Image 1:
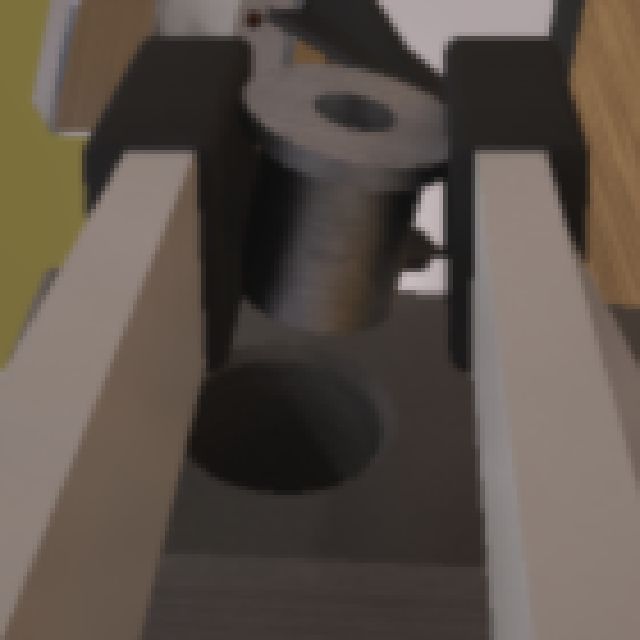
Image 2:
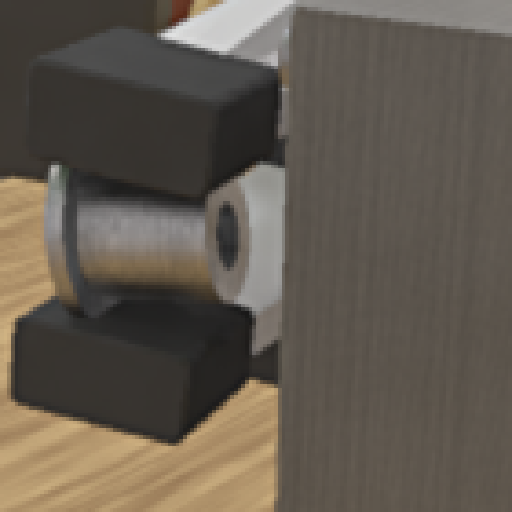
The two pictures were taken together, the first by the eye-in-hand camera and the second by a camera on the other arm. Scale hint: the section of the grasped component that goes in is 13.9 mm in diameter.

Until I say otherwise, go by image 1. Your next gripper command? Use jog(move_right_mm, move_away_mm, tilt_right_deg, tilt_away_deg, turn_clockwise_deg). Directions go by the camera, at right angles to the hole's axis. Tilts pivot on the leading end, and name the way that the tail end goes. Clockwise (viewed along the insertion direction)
jog(-1.7, -0.3, -7, -1, 0)
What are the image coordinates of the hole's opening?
(283, 412)
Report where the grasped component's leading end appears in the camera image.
(315, 285)
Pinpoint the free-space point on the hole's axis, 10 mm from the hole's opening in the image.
(292, 311)
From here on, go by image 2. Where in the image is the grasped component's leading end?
(228, 235)
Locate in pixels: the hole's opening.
(343, 235)
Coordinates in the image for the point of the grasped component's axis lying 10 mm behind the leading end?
(138, 234)
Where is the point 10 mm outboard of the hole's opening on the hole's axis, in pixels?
(252, 222)
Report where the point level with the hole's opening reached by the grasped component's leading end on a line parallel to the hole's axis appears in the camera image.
(342, 252)
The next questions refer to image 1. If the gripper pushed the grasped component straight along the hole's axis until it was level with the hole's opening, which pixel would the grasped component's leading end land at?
(302, 411)
